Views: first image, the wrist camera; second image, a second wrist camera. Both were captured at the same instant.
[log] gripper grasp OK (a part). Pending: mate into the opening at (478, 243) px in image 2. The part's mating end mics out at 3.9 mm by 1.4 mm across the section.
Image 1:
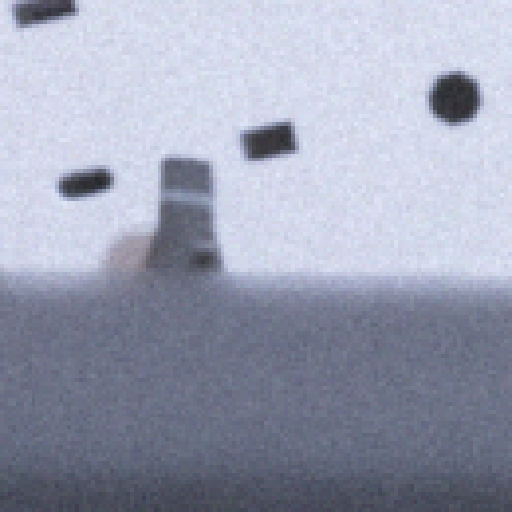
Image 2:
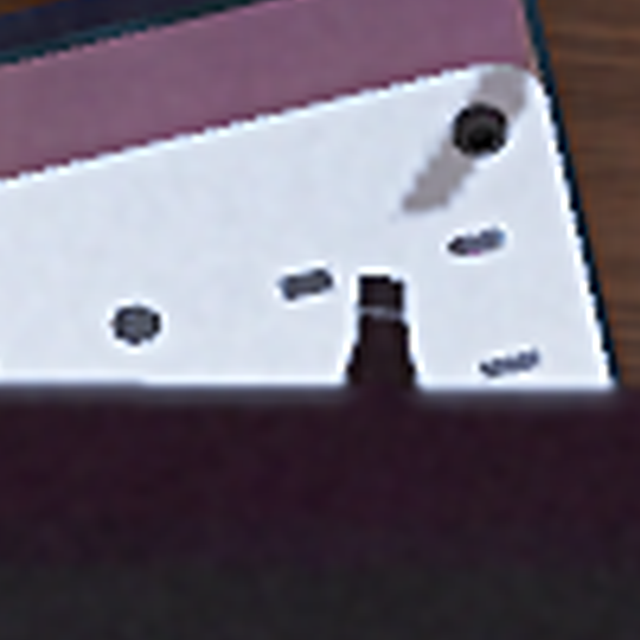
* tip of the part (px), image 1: (187, 165)
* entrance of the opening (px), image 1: (84, 184)
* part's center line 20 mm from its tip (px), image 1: (184, 267)
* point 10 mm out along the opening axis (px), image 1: (64, 185)
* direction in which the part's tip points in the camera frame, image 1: [-0.03, -0.32, 0.95]
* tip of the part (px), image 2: (382, 284)
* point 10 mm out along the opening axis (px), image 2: (494, 323)
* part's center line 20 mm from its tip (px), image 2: (381, 378)
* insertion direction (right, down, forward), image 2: [-0.11, -0.62, 0.78]
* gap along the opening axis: 2.7 mm
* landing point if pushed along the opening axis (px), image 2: (379, 262)
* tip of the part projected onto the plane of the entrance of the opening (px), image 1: (190, 165)

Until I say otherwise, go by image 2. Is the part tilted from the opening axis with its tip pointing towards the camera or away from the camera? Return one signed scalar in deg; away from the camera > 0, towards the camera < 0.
20

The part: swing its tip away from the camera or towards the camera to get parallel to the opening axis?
towards

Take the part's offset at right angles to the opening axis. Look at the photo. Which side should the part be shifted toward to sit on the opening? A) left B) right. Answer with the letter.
B

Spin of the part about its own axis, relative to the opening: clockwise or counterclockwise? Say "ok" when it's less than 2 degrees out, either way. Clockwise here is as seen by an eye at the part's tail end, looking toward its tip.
clockwise

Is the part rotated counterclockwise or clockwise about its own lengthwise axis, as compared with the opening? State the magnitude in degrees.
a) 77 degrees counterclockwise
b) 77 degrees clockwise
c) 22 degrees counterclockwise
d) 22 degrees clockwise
d

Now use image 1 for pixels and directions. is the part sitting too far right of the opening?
yes

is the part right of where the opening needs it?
yes
